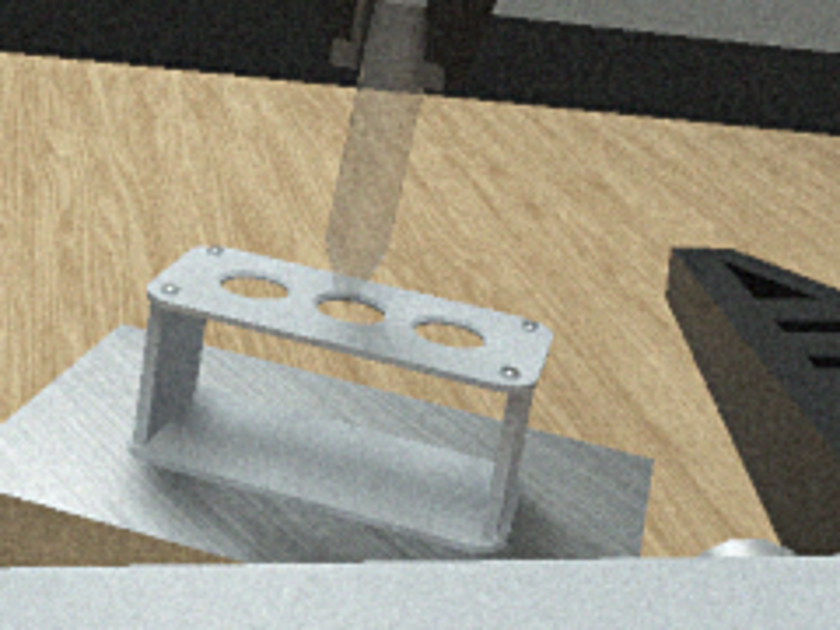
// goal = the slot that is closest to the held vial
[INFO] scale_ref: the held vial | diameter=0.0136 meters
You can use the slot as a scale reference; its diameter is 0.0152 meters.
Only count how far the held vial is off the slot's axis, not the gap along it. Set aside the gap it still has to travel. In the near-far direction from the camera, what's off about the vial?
It's too near the camera.

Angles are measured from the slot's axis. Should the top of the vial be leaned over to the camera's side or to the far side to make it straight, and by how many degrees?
To the camera's side, 8 degrees.

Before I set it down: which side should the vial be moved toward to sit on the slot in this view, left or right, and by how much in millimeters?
Right, 2 millimeters

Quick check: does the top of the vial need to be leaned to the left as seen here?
Yes.
